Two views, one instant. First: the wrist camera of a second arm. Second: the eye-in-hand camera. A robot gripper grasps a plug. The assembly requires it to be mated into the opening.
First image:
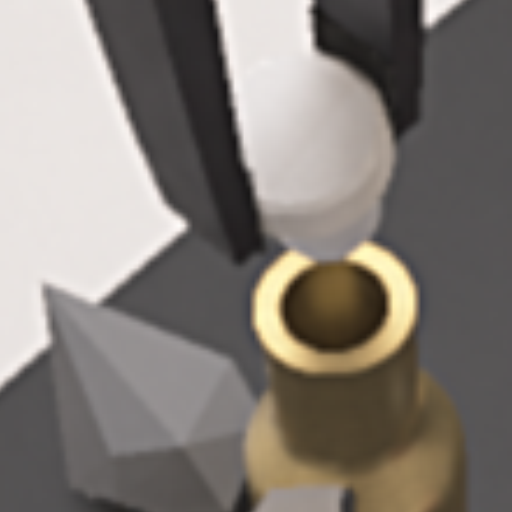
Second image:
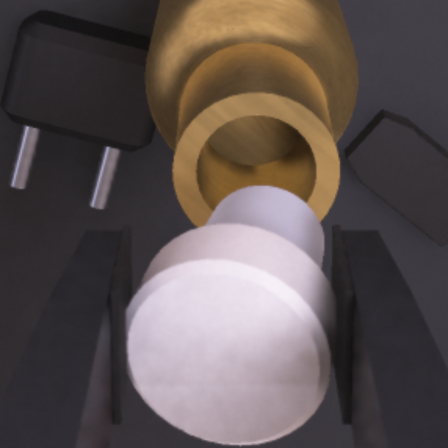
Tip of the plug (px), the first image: (327, 212)
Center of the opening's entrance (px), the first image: (334, 305)
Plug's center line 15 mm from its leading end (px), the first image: (308, 164)
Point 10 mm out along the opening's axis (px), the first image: (329, 264)
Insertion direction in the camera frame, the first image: [0.04, 0.54, 0.84]
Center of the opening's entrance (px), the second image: (256, 172)
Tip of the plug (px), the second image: (266, 238)
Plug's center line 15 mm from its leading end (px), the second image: (241, 306)
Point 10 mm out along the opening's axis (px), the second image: (257, 200)
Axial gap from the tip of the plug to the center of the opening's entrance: 21 mm
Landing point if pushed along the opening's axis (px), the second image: (262, 173)
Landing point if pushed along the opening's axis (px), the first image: (339, 302)
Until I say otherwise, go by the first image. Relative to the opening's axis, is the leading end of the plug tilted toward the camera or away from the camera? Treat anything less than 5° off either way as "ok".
Away
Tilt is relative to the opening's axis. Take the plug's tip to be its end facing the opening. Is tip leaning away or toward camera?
away
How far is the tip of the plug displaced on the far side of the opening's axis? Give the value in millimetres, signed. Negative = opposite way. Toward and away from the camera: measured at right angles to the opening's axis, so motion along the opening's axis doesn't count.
0
